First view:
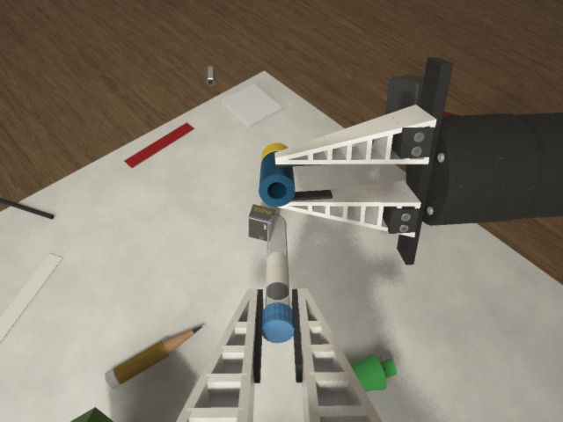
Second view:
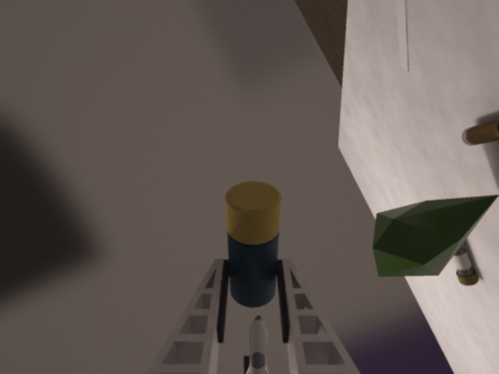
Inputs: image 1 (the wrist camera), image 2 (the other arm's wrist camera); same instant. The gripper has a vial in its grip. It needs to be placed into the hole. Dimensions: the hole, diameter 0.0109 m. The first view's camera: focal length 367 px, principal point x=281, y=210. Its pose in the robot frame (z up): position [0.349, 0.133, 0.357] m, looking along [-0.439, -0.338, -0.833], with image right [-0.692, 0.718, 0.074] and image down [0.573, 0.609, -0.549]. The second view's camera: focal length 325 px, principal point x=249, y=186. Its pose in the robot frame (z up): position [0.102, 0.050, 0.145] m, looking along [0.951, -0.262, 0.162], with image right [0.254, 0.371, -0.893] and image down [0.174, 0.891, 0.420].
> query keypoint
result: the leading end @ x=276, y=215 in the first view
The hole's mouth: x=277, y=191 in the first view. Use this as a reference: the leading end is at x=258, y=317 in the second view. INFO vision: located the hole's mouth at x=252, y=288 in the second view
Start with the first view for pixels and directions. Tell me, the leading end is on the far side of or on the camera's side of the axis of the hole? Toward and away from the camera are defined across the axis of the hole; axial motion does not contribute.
far side
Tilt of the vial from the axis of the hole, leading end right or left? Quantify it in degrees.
0°
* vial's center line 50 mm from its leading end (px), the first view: x=277, y=278
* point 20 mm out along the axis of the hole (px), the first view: x=277, y=208
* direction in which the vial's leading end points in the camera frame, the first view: [-0.01, -0.51, 0.86]
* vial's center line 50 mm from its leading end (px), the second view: x=257, y=371
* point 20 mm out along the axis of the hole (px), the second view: x=252, y=315
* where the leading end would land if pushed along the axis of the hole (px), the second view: x=259, y=287
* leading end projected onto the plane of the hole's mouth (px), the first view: x=276, y=195
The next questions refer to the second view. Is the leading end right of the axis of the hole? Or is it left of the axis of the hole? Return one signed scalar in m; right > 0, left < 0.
0.0030
